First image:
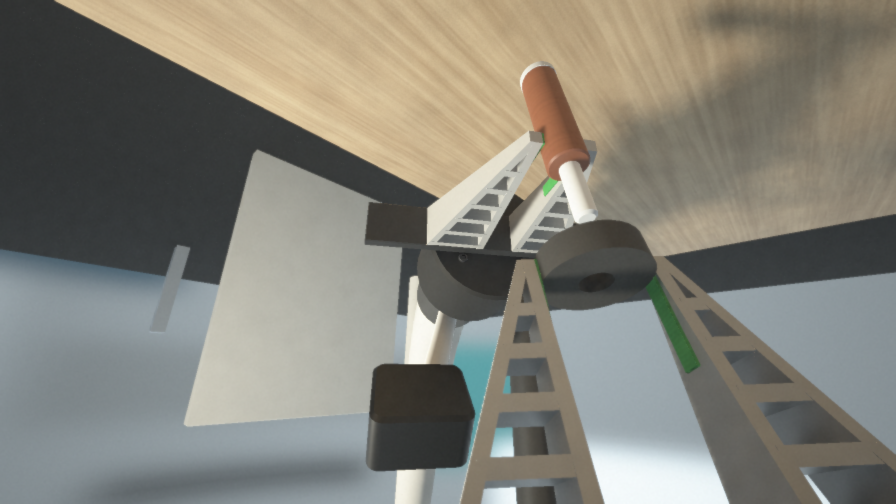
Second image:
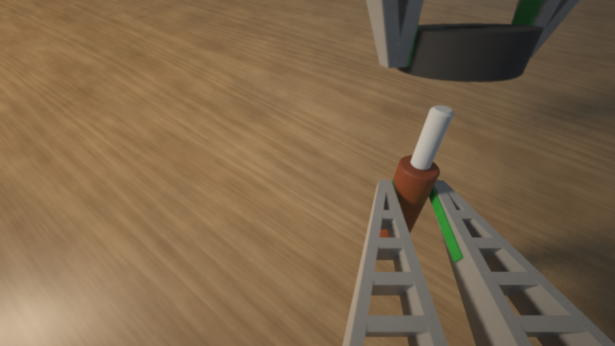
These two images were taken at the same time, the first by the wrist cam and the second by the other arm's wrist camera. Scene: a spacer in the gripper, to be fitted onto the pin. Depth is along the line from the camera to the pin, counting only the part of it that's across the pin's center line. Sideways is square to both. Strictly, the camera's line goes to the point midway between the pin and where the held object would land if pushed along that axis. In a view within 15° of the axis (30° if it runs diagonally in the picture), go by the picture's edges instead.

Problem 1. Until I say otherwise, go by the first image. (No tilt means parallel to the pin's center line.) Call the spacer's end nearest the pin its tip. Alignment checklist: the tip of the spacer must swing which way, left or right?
right
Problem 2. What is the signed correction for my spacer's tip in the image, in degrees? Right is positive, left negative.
2°
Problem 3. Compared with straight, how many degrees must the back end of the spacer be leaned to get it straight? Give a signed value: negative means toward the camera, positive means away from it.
+6°
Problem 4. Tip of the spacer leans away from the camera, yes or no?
Yes
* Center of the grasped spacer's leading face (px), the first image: [586, 255]
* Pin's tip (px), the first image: [587, 218]
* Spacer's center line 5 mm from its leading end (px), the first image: [591, 270]
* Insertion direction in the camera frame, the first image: [-0.06, -0.84, 0.55]
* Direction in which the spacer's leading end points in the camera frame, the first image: [-0.04, -0.78, 0.63]
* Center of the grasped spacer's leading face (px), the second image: [452, 68]
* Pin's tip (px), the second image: [443, 108]
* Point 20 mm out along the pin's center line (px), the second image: [474, 31]
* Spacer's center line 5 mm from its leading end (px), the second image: [459, 46]
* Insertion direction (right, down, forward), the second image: [-0.01, 0.76, 0.65]
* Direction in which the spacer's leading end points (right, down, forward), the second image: [0.03, 0.82, 0.58]
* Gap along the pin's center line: 12.0 mm
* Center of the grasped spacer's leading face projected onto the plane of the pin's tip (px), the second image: [435, 111]
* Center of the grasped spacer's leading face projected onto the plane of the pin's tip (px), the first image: [575, 221]
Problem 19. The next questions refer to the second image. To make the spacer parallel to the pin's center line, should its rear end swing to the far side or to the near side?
Near side
